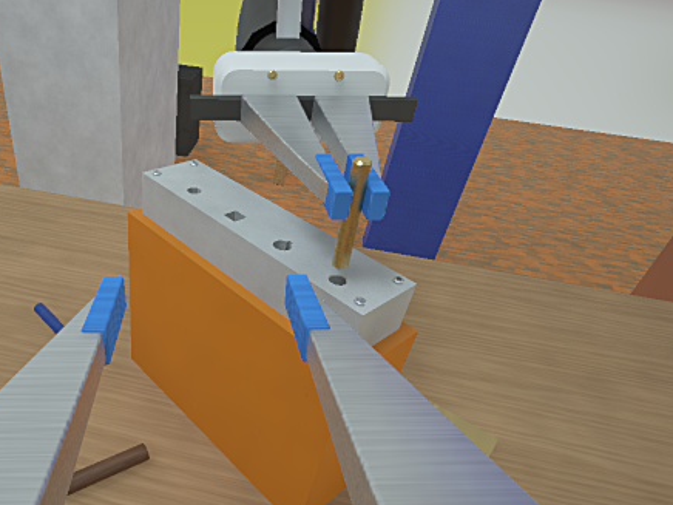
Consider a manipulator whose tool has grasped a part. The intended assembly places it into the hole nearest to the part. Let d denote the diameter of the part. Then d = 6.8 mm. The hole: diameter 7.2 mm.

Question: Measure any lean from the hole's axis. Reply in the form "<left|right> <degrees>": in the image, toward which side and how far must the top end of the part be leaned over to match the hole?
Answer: right 3
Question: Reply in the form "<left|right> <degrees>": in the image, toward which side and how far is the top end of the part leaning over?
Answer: left 3
